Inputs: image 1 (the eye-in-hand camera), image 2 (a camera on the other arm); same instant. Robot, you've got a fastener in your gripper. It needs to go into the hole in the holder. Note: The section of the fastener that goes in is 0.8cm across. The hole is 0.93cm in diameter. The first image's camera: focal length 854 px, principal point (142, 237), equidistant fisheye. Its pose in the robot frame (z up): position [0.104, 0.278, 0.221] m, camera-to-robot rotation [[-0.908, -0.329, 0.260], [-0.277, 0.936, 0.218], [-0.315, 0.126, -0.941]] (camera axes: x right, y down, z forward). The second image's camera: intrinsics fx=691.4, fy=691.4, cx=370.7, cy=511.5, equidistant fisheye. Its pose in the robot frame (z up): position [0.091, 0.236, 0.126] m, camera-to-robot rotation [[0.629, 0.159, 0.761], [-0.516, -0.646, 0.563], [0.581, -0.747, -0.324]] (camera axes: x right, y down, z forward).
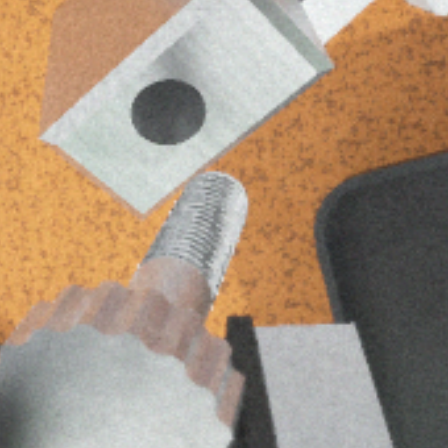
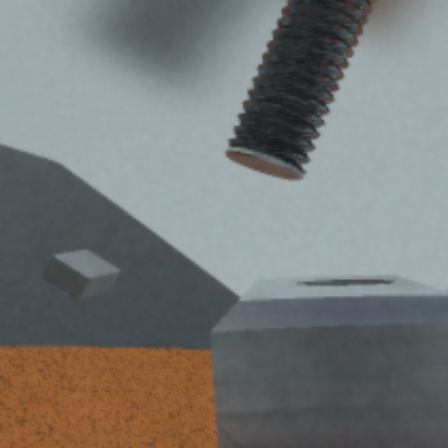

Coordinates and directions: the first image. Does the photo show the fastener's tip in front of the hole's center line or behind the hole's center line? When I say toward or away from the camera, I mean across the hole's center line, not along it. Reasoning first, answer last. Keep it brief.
The first image: tip at (215, 201), hole at (168, 113)
The second image: tip at (263, 167), hole at (345, 282)
Let g be the gap along the axis, d the offset away from the first image's camera, and s the offset to the right in the first image
s ≈ 3.8 mm
In the first image it looks 10.9 mm out along the axis: 0.49 g + 0.87 d - 0.03 s = 10.9
In the second image it looks 11.1 mm out along the axis: 1.0 g + 0.03 d - 0.05 s = 11.1
Solving: g = 11.1 mm, d = 6.4 mm
Answer: Behind

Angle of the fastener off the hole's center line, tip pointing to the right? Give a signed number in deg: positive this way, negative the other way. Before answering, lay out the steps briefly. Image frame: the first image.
Tip at (215, 201)
30 mm back along its center line: (151, 334)
If it were straight, that would be at (251, 397)
The difference has a component of 88.2 px to the left
At about 11.53 px/mm, that's 88.2 / 11.53 = 7.6 mm
Its rear end leans asin(7.6 / 30) = 15° that way, so its tip points to the right
Answer: +15

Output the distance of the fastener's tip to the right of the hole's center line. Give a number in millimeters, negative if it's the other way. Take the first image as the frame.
+3.8

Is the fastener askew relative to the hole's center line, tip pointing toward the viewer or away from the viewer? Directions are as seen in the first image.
Away
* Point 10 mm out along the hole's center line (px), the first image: (174, 156)
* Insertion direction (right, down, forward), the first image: [-0.04, -0.61, 0.79]
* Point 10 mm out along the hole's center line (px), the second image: (344, 176)
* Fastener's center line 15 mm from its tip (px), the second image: (319, 27)
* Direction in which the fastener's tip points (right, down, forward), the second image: [-0.34, 0.91, 0.26]
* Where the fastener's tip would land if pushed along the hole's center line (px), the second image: (266, 284)
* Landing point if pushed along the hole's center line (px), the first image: (206, 150)
